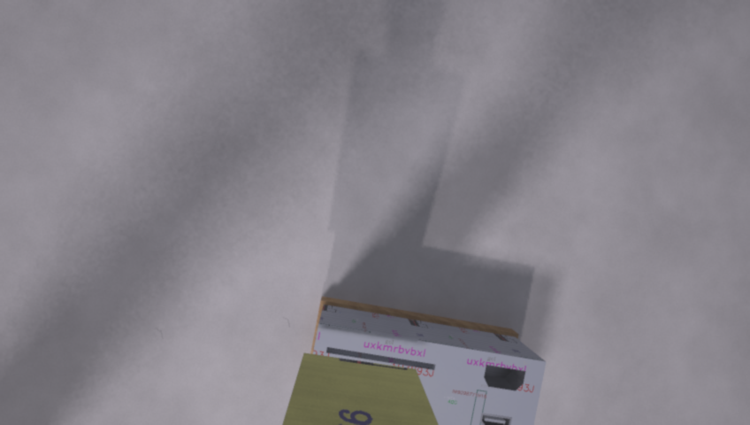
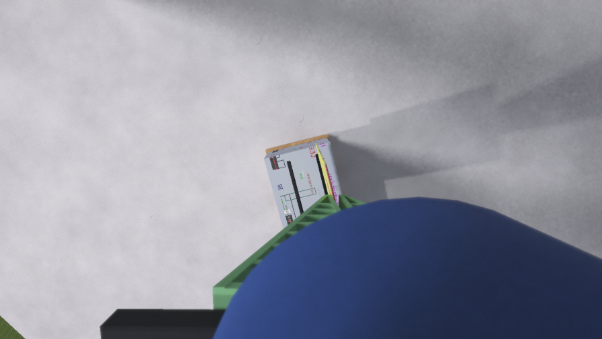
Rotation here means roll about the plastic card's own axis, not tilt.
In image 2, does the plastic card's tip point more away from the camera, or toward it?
Away
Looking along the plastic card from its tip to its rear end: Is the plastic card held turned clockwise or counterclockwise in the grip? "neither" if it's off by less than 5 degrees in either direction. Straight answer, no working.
Clockwise
